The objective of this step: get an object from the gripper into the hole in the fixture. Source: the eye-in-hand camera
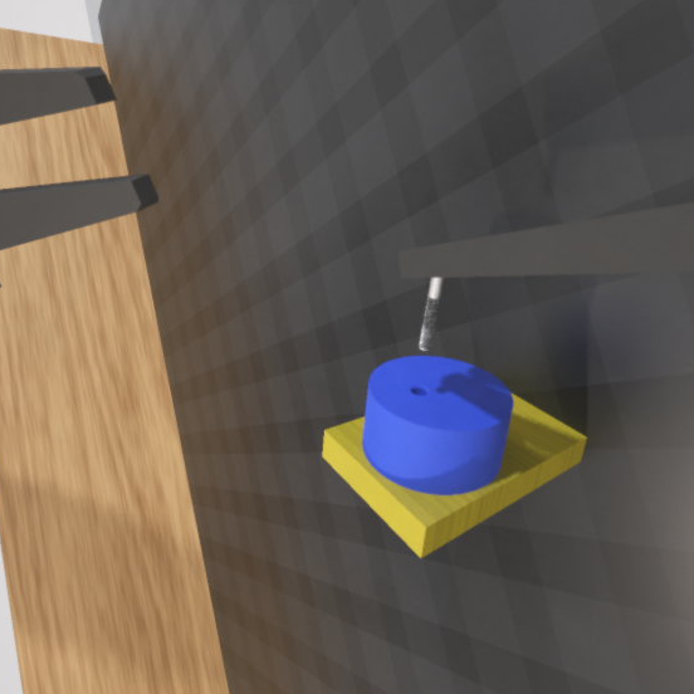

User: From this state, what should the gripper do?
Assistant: Tilt the object's rear end 2.3 degrees left and 2.5 degrees toward the camera, pivoting on its tip. Shift the object 3.5 mm away from the camera. Then guide it straight in.

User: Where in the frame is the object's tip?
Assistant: (424, 348)

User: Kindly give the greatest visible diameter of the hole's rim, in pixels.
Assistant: 17 px

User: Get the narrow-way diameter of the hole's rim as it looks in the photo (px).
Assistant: 8 px

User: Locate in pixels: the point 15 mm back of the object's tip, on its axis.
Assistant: (434, 292)

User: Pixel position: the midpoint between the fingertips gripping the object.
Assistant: (424, 261)

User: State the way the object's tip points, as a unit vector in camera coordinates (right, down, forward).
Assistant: [-0.17, 0.95, 0.27]

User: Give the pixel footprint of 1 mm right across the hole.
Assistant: 3.7

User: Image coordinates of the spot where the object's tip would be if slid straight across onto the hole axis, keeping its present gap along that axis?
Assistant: (426, 342)

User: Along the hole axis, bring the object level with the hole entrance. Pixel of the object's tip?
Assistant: (417, 396)

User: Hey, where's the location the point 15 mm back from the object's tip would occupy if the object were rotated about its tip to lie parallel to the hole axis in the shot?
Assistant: (432, 292)
